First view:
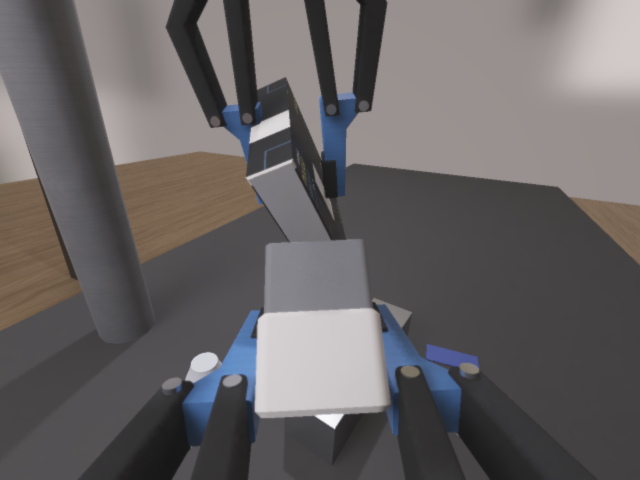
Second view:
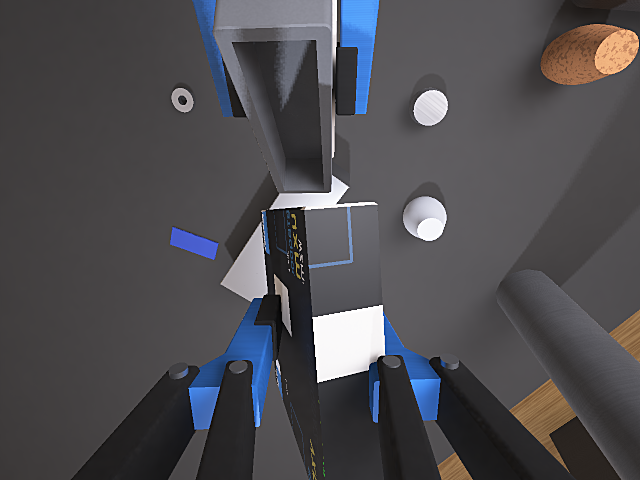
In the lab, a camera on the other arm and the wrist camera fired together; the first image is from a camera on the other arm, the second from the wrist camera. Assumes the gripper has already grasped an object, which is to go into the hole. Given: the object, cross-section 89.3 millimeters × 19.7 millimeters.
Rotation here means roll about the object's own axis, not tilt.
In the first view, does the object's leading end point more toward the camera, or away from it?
Toward
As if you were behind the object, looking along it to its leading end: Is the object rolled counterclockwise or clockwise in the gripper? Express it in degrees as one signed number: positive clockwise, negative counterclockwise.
16
